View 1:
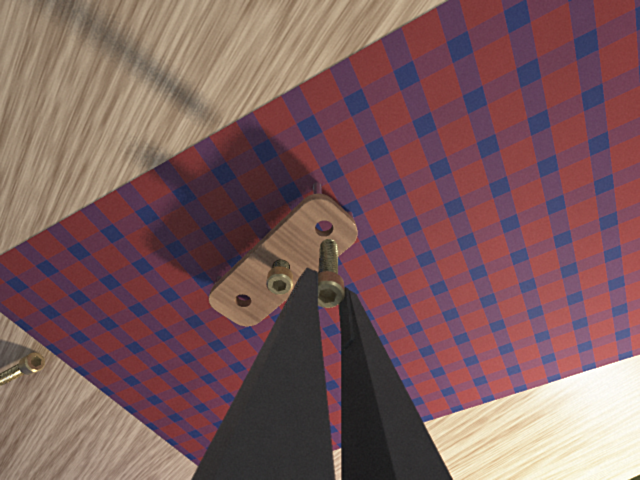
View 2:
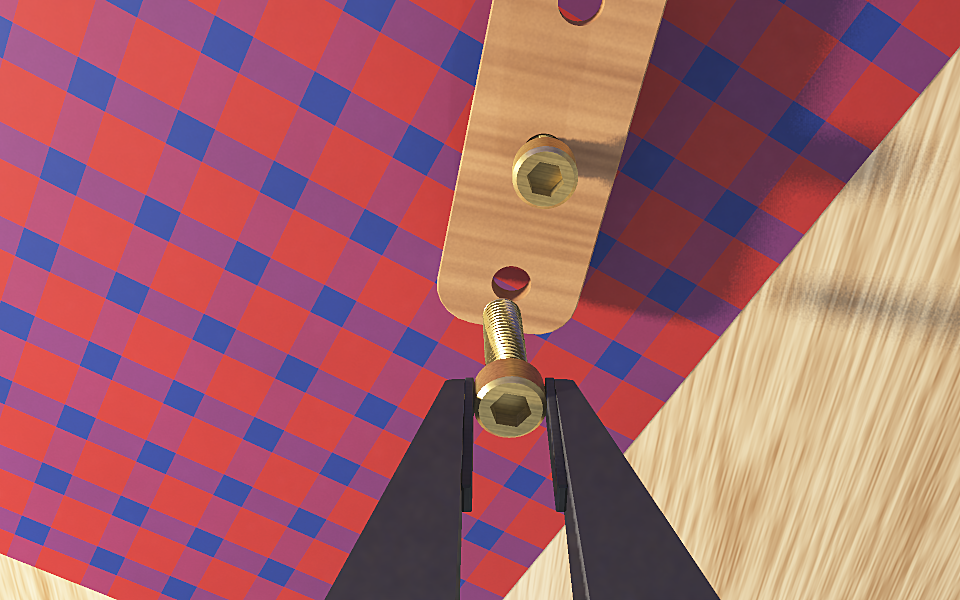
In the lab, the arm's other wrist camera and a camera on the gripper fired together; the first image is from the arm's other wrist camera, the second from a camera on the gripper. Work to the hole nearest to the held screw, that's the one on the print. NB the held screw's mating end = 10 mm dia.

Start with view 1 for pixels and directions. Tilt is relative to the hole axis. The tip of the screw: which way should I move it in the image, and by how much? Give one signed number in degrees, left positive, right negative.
4°
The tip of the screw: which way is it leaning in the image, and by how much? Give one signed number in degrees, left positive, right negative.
-4°
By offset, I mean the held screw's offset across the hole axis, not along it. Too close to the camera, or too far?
Too far.
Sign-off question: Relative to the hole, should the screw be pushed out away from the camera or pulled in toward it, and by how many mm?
In toward the camera, 1.4 mm
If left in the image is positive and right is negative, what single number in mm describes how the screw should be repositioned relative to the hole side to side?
+1.8 mm
